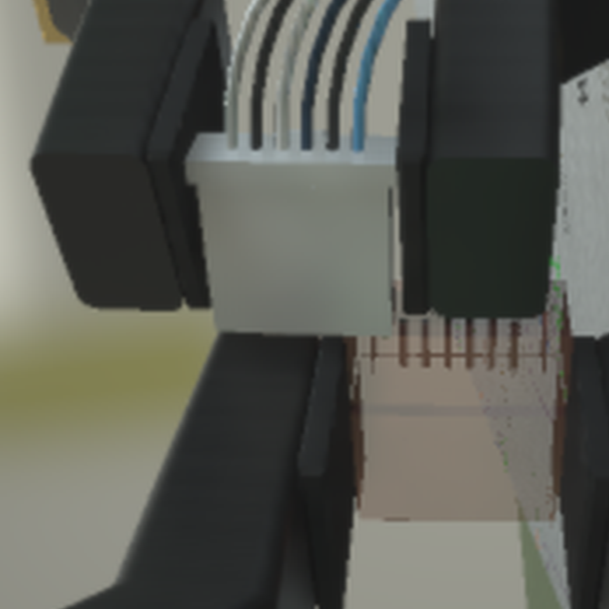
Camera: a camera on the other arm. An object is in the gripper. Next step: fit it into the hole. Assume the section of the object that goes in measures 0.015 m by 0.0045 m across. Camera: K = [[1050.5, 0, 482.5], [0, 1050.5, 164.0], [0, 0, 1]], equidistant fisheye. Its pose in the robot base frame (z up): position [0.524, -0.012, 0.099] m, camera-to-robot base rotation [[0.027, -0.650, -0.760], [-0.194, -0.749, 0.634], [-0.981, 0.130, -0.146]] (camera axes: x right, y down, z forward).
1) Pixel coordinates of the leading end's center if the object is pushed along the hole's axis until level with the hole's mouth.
(306, 328)
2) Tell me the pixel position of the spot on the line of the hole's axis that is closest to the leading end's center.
(459, 300)
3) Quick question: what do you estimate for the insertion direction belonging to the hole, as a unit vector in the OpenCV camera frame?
[-0.02, 0.89, 0.46]
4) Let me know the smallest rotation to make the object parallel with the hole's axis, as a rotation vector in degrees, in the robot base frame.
[0, 0, 0]
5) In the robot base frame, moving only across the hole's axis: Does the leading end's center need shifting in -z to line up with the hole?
yes
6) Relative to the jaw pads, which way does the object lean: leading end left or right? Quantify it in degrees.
left, 0.4°
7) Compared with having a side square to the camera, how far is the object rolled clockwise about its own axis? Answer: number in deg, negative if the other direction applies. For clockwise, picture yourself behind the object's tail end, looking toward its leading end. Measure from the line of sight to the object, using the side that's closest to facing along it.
+9.9
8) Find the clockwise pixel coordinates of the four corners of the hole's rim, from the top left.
(374, 290), (544, 292), (548, 324), (369, 322)
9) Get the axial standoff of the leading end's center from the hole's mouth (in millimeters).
0.8 mm
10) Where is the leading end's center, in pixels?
(306, 321)
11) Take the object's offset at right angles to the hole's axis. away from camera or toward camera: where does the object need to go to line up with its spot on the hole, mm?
away from camera, 2.3 mm
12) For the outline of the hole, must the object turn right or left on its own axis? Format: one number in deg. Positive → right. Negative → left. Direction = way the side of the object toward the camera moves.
0.0
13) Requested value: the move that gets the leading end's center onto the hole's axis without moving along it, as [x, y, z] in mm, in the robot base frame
[-1.3, 0.7, -13.4]
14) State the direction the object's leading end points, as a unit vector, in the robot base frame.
[-0.92, -0.38, 0.08]
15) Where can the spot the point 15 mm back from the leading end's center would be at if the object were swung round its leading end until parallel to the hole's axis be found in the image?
(293, 164)
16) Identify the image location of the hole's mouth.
(459, 307)
